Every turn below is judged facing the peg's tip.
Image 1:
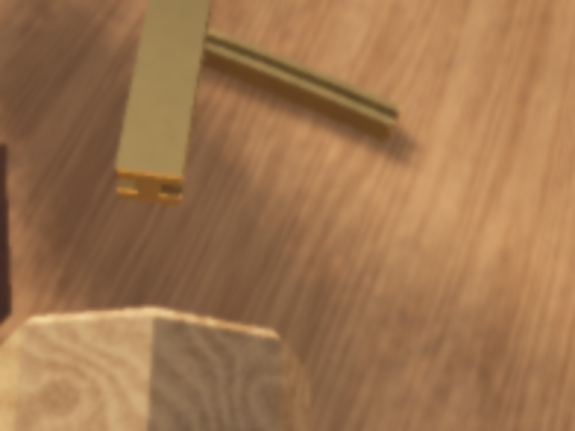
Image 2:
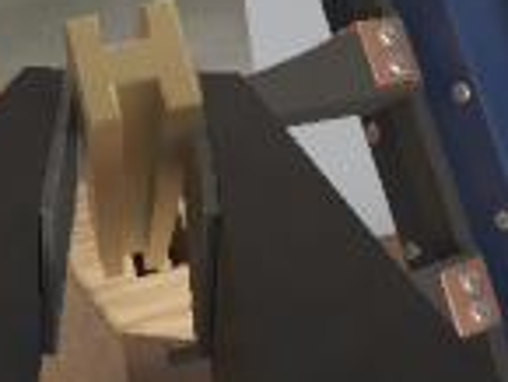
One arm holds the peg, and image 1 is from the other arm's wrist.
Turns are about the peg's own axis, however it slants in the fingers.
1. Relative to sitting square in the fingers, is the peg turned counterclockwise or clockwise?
Clockwise
